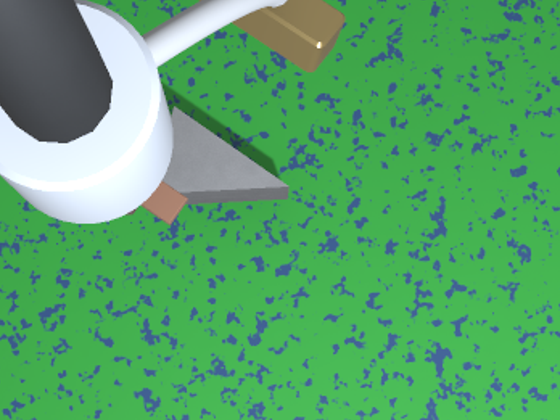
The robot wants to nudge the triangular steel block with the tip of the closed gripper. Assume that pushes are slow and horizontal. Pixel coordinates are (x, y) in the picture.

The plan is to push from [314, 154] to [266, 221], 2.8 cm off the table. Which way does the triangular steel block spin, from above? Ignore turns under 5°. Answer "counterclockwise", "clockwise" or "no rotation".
clockwise

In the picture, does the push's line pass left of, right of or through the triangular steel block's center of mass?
Right of it

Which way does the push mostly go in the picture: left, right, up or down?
down
